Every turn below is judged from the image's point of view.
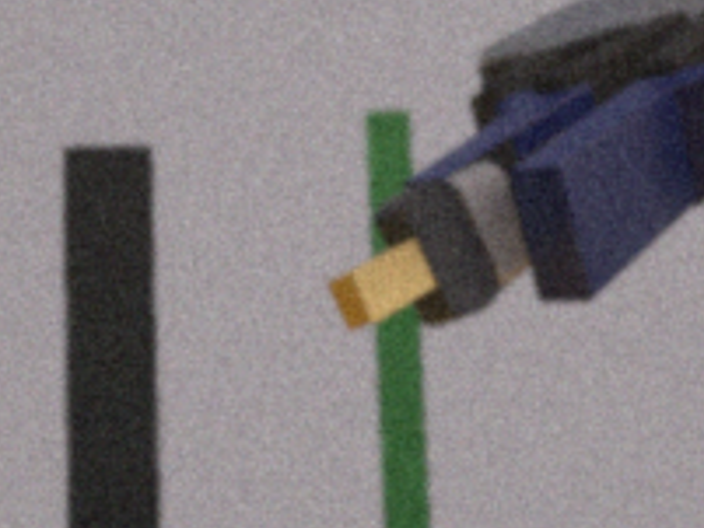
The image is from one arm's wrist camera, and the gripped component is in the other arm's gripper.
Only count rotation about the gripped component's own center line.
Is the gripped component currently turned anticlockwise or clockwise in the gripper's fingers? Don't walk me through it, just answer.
Anticlockwise
